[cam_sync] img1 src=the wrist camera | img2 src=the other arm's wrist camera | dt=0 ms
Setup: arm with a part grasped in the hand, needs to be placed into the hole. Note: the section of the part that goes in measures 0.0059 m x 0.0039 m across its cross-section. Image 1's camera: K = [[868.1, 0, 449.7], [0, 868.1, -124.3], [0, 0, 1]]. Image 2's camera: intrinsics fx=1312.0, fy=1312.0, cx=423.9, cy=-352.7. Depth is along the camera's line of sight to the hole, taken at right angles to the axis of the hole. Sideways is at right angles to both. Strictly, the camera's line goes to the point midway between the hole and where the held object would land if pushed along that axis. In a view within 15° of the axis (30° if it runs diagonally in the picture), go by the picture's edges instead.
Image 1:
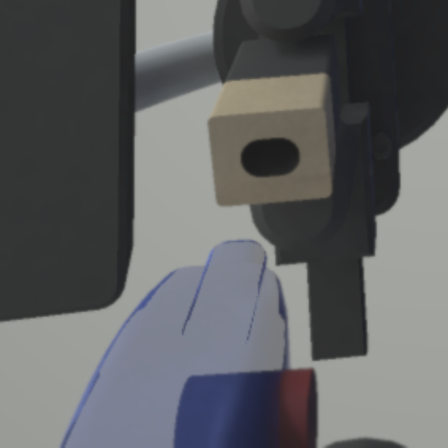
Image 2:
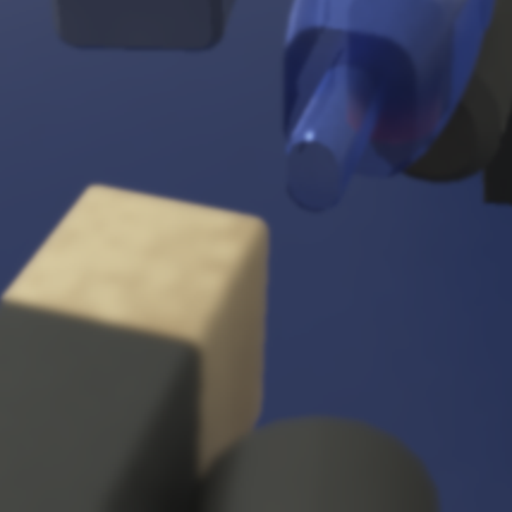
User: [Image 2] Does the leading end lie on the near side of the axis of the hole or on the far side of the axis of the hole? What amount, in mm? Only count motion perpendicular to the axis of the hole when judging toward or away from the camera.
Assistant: near side, 4.1 mm
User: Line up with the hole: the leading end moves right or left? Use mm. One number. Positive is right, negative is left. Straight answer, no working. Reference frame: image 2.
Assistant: -3.6
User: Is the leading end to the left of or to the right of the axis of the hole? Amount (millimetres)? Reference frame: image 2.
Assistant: right, 3.6 mm
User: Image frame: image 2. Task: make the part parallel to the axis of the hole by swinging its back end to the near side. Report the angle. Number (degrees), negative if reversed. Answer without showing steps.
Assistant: -1.1
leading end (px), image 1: [239, 255]
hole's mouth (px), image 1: [270, 157]
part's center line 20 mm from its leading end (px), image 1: [194, 406]
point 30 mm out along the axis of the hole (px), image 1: [223, 341]
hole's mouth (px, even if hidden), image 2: [173, 302]
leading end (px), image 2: [311, 176]
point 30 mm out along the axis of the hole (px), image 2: [323, 50]
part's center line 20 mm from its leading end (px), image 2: [387, 25]
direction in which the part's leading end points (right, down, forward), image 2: [-0.22, 0.21, -0.95]
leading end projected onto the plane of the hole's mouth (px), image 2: [255, 285]
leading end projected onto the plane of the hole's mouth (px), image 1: [254, 199]
